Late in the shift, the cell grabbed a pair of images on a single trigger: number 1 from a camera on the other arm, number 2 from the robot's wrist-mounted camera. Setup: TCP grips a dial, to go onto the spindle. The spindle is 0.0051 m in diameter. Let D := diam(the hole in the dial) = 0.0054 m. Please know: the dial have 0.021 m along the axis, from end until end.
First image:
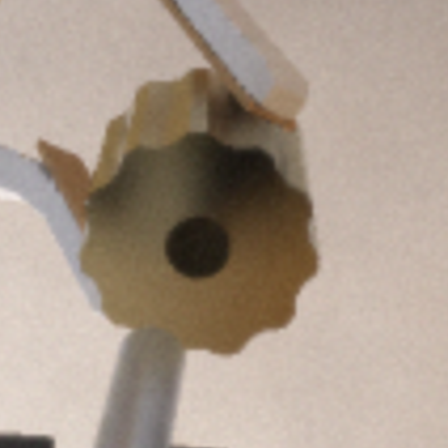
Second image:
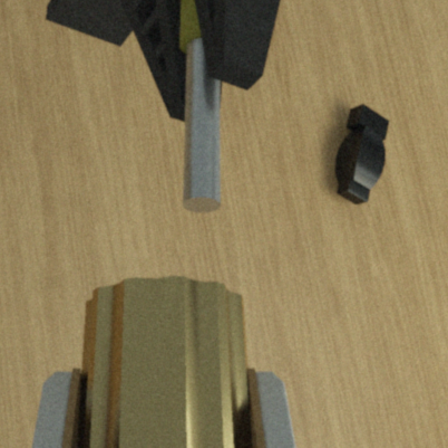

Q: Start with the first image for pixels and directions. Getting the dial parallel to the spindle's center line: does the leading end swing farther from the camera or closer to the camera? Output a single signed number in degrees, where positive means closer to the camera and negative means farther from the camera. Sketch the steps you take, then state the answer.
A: Leading end at (197, 247)
20 mm back along its center line: (201, 172)
If it were straight, that would be at (211, 169)
The difference has a component of 4.6 px farther from the camera
At about 10.26 px/mm, that's 4.6 / 10.26 = 0.4 mm
Its tail end leans asin(0.4 / 20) = 1° that way, so its leading end points closer to the camera
=> -1

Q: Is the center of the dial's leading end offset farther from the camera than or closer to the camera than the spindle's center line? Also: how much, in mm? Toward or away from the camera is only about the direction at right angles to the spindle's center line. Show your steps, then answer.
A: The first image: leading end at (197, 247), spindle at (151, 358)
The second image: leading end at (164, 303), spindle at (201, 205)
Let g be the gap along the axis, d the offset away from the first image's camera, and s the offset to the right in the first image
s ≈ 1.8 mm
In the first image it looks 9.5 mm out along the axis: 0.43 g - 0.9 d + 0.02 s = 9.5
In the second image it looks 12.2 mm out along the axis: 0.91 g + 0.17 d + 0.37 s = 12.2
Solving: g = 13.4 mm, d = -4.1 mm
=> Closer, 4.1 mm

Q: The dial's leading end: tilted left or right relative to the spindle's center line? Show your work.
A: Leading end at (197, 247)
20 mm back along its center line: (201, 172)
If it were straight, that would be at (211, 169)
The difference has a component of 9.6 px left
At about 10.86 px/mm, that's 9.6 / 10.86 = 0.9 mm
Its tail end leans asin(0.9 / 20) = 3° that way, so its leading end points right
=> Right

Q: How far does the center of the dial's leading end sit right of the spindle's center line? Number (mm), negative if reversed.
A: 1.8
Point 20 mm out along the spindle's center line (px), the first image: (173, 259)
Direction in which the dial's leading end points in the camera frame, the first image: [-0.16, 0.32, -0.93]
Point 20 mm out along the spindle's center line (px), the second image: (200, 358)
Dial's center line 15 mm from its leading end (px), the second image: (164, 433)
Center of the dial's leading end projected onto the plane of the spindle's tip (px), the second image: (168, 204)
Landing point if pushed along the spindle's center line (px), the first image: (185, 314)
